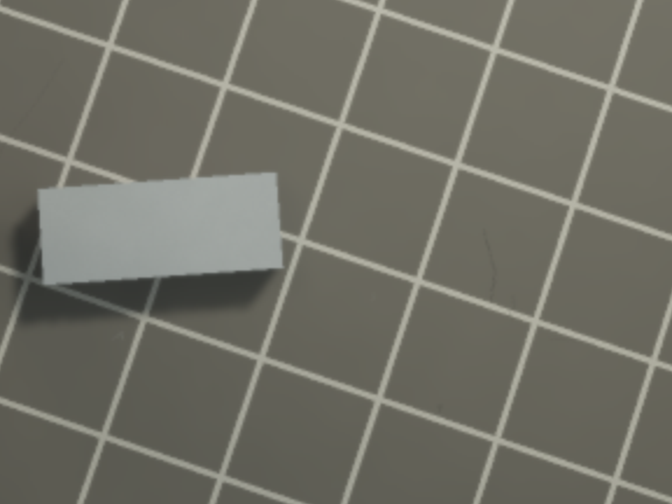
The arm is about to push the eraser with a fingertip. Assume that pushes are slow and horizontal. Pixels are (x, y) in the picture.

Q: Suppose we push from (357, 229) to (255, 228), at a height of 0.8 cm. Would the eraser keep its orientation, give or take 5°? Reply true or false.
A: true

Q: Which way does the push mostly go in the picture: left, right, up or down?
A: left
